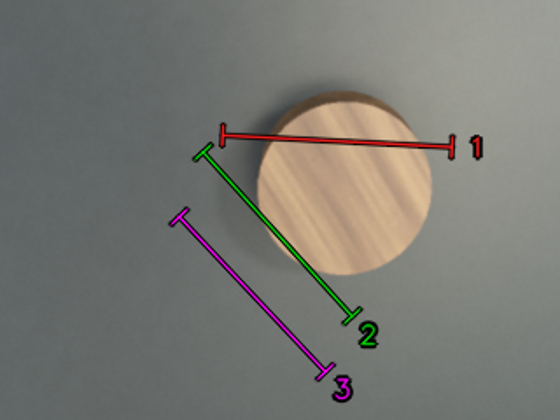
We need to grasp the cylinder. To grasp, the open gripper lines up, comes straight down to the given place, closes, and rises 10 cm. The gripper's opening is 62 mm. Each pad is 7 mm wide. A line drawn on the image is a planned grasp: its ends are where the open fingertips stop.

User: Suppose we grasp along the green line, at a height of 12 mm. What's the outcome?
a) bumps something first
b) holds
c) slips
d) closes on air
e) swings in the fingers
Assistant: c
